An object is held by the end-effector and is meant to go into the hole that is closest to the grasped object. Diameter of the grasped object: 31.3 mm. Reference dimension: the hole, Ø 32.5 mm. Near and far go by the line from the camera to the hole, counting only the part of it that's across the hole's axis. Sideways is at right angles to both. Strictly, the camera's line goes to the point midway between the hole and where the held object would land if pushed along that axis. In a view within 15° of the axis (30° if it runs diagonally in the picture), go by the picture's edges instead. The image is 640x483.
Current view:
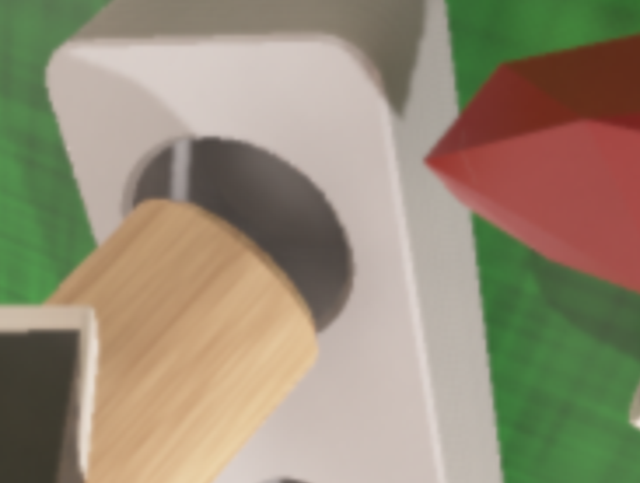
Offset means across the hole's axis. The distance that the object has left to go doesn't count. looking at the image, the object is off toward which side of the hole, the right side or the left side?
the right side
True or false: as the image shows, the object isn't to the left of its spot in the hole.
True
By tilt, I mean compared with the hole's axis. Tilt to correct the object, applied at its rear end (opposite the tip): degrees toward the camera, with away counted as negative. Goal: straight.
25.2°
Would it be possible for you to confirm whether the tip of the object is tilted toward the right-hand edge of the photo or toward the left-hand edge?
It is tilted toward the right-hand edge.
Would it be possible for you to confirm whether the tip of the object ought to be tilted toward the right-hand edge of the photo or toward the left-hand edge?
It ought to be tilted toward the left-hand edge.
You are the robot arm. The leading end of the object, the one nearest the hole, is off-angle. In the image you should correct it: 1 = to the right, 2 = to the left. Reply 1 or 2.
2
